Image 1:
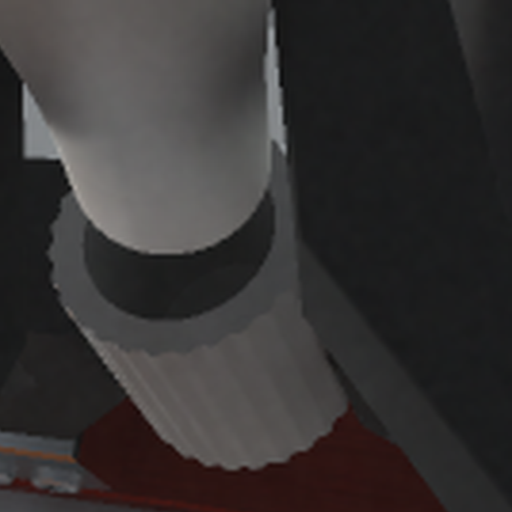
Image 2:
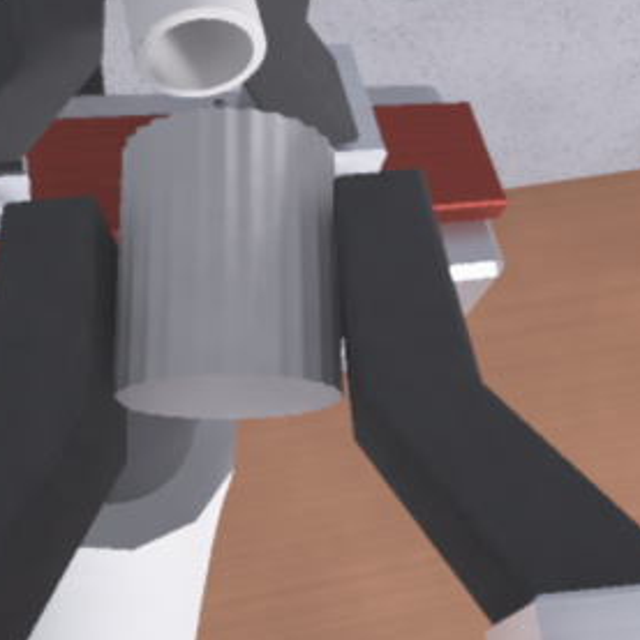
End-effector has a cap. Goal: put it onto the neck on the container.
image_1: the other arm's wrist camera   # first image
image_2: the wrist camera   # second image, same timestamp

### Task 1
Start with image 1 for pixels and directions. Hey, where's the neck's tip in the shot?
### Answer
(171, 161)

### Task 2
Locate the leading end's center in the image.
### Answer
(178, 230)

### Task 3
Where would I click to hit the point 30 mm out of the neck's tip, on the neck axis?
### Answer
(202, 293)

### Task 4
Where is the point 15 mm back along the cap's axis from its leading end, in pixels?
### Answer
(223, 312)

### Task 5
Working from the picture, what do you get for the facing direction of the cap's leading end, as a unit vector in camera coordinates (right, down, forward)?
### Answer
[-0.21, -0.56, -0.80]

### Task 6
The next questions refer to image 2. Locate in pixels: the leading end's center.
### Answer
(230, 159)

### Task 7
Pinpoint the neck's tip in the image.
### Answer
(201, 56)

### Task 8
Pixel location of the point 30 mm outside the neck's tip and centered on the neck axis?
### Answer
(258, 306)

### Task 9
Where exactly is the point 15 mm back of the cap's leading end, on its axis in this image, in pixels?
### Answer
(230, 300)

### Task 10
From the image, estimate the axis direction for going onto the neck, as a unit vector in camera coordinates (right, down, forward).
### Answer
[-0.23, -0.88, 0.41]

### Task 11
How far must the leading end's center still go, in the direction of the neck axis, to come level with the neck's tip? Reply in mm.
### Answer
13.3 mm

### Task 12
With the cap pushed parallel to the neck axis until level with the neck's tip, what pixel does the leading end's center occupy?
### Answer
(206, 57)

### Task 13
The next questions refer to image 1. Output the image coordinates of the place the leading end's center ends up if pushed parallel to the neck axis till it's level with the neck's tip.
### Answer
(162, 164)

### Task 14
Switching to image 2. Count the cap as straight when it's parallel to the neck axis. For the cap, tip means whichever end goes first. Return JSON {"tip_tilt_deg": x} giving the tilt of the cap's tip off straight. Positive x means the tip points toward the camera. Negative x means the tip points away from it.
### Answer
{"tip_tilt_deg": 6}

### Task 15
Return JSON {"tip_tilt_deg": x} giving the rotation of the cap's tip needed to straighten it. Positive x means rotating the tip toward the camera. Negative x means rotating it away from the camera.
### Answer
{"tip_tilt_deg": -6}

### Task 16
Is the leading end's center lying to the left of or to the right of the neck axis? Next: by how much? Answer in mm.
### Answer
0.6 mm right

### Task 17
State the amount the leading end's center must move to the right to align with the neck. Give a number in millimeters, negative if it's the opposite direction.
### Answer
-0.6

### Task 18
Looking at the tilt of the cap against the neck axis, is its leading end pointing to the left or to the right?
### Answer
Right

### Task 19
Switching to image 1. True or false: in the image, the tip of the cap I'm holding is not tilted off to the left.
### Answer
False

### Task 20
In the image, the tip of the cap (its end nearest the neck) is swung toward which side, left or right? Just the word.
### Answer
left
